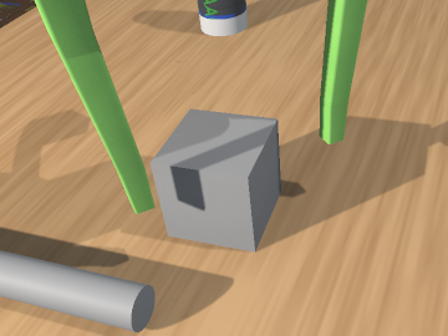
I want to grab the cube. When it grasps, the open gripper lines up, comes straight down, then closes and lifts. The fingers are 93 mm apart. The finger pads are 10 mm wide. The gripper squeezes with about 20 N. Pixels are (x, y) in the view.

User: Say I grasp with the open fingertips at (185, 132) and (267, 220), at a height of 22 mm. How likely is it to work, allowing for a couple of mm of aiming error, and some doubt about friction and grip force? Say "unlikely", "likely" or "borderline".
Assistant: borderline
